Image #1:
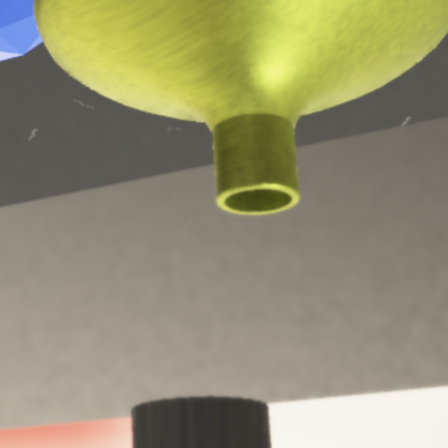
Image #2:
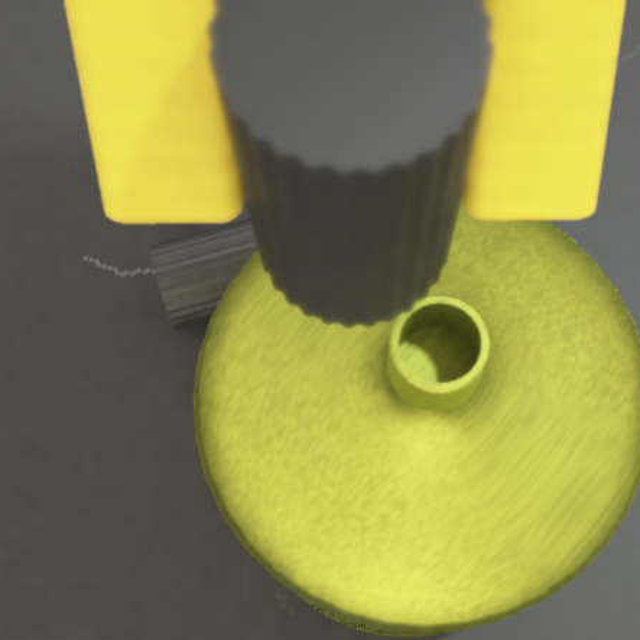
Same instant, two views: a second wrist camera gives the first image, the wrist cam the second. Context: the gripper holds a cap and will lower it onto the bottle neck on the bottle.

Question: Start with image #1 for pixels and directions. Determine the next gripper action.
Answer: Shift the cap 8.2 mm right and 3.2 mm to the far side. Then slide it straight on.
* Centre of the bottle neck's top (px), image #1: [258, 200]
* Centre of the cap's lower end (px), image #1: [199, 408]
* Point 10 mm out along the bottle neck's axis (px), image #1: [263, 279]
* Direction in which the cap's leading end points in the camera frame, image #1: [-0.01, -0.90, 0.44]
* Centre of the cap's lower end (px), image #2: [354, 234]
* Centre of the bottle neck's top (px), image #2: [440, 342]
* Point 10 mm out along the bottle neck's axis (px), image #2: [447, 314]
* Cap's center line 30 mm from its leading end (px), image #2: [352, 45]
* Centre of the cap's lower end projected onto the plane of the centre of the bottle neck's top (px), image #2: [356, 322]
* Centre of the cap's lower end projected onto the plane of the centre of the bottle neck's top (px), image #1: [190, 195]
